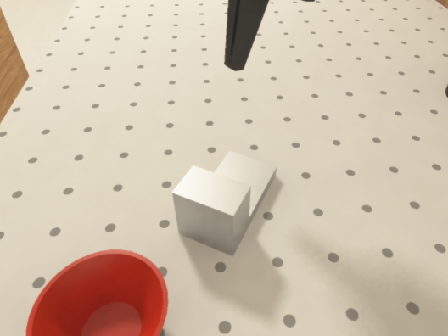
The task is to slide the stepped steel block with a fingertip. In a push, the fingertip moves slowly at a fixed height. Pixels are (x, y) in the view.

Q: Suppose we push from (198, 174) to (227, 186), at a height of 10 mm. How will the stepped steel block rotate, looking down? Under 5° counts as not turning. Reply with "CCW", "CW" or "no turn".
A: CW

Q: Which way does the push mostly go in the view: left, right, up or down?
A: right
